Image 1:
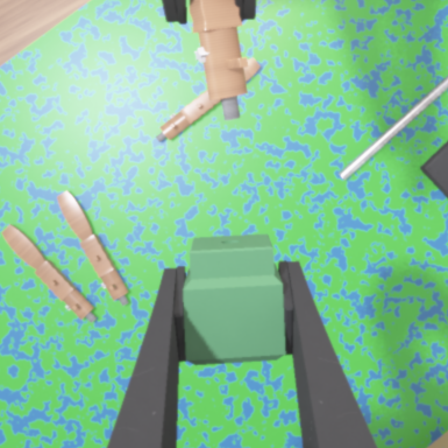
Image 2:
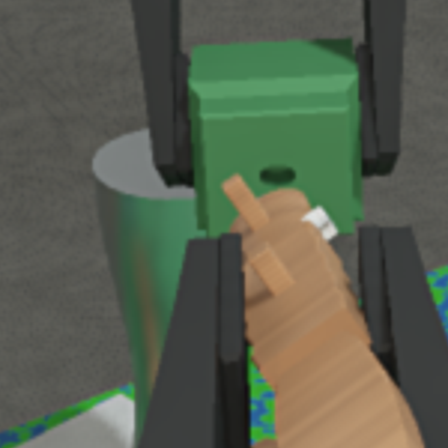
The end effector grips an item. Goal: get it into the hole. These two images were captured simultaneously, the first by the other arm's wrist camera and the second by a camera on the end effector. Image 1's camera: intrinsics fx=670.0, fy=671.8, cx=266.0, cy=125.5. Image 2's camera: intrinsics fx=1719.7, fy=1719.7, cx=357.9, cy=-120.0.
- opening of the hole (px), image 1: (231, 241)
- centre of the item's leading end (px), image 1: (232, 119)
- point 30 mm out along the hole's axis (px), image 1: (225, 105)
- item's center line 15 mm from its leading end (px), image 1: (220, 47)
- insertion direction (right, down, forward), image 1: [0.04, 1.00, 0.02]
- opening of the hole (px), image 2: (277, 176)
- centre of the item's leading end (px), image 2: (262, 207)
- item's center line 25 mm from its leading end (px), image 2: (295, 296)
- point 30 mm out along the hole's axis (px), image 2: (279, 288)
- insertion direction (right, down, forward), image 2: [-0.05, -0.21, 0.98]
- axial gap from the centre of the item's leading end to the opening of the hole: 27.0 mm
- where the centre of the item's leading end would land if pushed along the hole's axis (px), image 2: (262, 115)
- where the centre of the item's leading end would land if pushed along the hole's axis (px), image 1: (238, 248)
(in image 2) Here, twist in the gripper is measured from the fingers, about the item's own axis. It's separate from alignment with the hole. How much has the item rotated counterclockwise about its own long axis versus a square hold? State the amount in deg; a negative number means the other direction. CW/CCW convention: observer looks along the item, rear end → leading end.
31
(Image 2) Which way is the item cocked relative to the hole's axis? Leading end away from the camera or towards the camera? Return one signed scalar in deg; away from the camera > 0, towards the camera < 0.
5
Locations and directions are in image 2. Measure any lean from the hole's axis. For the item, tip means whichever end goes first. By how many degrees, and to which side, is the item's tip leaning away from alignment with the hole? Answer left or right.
7 degrees, left
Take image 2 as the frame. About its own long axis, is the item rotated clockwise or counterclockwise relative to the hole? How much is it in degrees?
31° counterclockwise
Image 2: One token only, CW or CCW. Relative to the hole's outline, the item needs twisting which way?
CW
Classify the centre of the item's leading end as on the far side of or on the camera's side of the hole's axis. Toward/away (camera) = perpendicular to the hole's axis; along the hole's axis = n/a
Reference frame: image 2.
camera's side
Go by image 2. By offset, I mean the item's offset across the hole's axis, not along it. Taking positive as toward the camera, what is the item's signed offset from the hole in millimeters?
+7.6 mm
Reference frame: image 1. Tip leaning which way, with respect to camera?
Away from the camera.
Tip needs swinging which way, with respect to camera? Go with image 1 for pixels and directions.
Toward the camera.
